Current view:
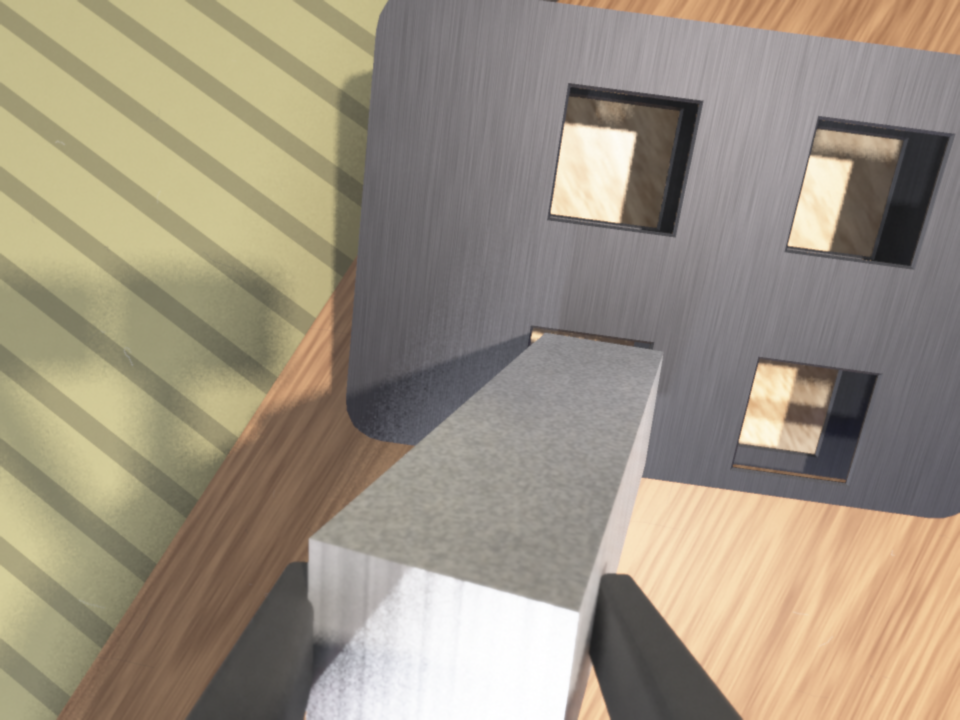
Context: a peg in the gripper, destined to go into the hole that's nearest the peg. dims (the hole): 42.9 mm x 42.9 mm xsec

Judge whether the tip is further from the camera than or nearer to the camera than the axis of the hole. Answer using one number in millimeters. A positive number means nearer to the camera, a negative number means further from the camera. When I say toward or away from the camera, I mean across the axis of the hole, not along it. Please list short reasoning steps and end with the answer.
Tip at (595, 398), hole at (581, 392)
Gap along the axis ≈ 19.7 mm
Pushed straight in, it lands at (589, 381)
Its miss has a component of 8.6 px nearer to the camera
Scale that way ≈ 2.58 px/mm
Offset = 8.6 / 2.58 = 3.3 mm
Answer: 3.3
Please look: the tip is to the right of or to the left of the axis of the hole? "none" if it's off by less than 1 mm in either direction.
right
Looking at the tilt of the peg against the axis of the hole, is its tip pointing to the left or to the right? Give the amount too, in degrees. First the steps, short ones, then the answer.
Tip at (595, 398)
50 mm back along its center line: (564, 451)
If it were straight, that would be at (616, 456)
The difference has a component of 47.0 px to the left
At about 3.7 px/mm, that's 47.0 / 3.7 = 12.7 mm
Its back end leans asin(12.7 / 50) = 15° that way, so its tip points to the right
Answer: 15 degrees right
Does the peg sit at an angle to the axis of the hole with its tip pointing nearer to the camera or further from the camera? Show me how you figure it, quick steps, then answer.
Tip at (595, 398)
50 mm back along its center line: (564, 451)
If it were straight, that would be at (616, 456)
The difference has a component of 17.5 px nearer to the camera
At about 3.42 px/mm, that's 17.5 / 3.42 = 5.1 mm
Its back end leans asin(5.1 / 50) = 6° that way, so its tip points further from the camera
Answer: further
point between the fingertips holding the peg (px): (459, 607)
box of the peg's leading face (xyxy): [532, 332, 663, 463]
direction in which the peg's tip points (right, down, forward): [0.32, -0.24, 0.92]
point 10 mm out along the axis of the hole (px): (584, 400)
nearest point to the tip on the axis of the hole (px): (587, 410)
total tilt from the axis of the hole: 16 degrees
